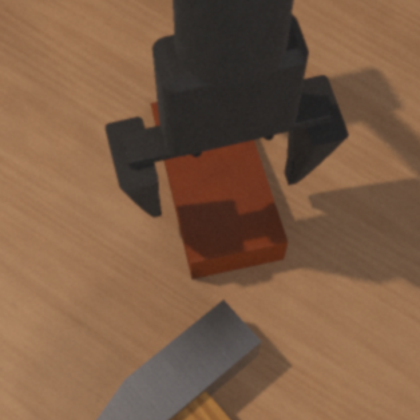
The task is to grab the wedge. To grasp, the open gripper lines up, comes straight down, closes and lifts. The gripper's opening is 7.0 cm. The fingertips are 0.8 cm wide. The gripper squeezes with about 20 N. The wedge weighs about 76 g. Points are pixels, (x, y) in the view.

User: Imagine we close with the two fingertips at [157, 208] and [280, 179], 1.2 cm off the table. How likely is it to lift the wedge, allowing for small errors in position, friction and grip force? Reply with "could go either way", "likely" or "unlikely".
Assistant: likely
